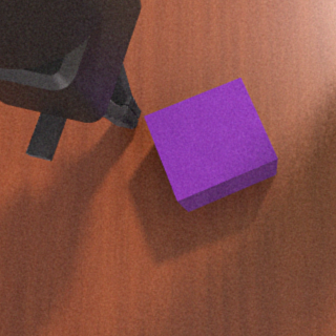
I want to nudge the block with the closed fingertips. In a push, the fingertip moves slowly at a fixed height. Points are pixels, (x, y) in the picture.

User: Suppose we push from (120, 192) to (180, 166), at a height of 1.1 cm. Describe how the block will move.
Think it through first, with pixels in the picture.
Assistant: In the picture, it goes mostly right.
The center of mass is at (213, 147). Projected to the push's height, it's at (215, 151).
The push's line passes through the center of mass.
Pushing right, through the center of mass, slides it with almost no turn.
Answer: It slides along with almost no turn.
